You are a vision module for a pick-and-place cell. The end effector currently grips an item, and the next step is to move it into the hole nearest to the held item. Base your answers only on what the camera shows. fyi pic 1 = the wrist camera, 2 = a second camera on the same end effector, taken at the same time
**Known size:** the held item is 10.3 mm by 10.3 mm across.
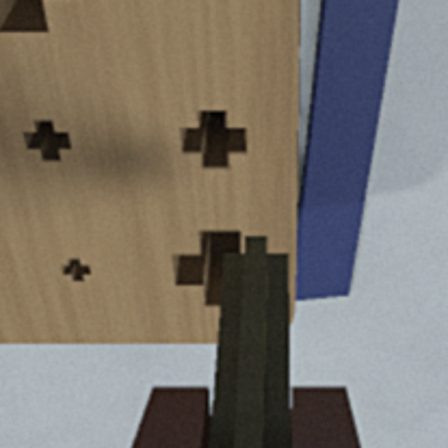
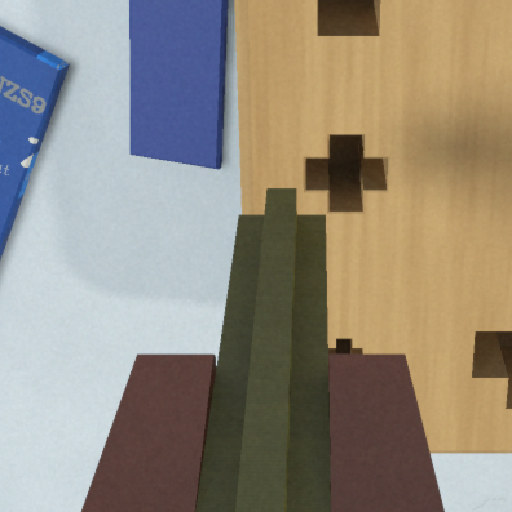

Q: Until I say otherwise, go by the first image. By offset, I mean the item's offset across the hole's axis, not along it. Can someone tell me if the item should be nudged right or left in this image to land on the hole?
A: It should be nudged left.

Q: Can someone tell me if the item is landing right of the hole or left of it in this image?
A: It's landing right of it.

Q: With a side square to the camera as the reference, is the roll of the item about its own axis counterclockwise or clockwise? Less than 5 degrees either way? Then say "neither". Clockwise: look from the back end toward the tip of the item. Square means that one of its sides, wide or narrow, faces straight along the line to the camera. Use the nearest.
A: neither

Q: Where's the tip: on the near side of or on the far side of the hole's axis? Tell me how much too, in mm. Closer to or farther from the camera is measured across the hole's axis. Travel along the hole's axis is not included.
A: Far side, 3.8 mm

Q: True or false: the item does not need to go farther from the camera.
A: True

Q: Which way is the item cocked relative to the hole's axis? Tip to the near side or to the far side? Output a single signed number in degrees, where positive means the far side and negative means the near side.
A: 0
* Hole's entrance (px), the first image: [213, 141]
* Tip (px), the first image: [256, 261]
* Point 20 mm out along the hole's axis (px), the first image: [206, 205]
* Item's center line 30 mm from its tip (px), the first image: [252, 402]
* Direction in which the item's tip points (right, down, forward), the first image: [0.00, -0.70, 0.71]
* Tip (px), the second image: [282, 228]
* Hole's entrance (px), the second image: [346, 174]
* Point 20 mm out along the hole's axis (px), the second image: [350, 233]
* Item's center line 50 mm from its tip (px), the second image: [266, 485]
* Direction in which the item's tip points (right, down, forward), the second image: [0.00, -0.47, 0.88]
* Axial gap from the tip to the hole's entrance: 28.6 mm
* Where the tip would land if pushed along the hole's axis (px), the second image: [287, 143]
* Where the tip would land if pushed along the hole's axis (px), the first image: [260, 163]

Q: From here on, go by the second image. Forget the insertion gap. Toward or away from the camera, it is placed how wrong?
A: Too much toward the camera

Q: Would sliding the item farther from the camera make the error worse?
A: No
